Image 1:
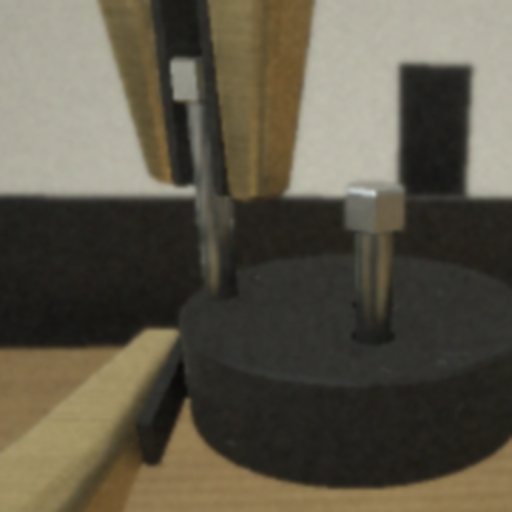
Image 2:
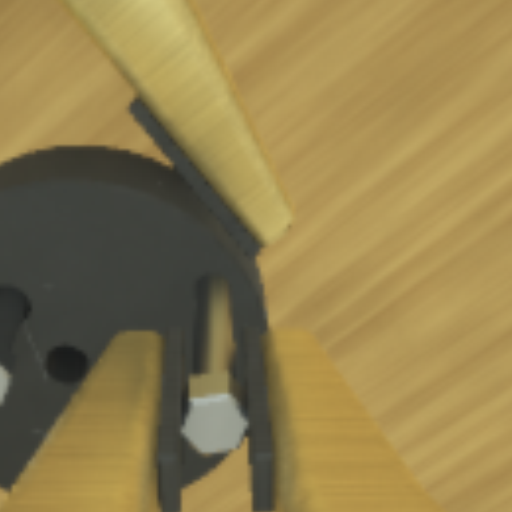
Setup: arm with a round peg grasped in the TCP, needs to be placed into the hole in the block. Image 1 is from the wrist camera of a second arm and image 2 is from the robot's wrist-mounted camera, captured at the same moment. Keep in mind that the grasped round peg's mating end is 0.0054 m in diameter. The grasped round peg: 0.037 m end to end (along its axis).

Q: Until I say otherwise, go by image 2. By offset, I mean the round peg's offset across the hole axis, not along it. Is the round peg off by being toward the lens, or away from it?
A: Toward the lens, 16 mm.

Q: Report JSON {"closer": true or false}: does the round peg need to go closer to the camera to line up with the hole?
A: {"closer": false}

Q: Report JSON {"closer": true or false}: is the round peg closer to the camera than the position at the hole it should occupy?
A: {"closer": true}

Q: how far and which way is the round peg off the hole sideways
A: 20 mm right

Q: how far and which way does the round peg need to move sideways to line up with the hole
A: 20 mm left
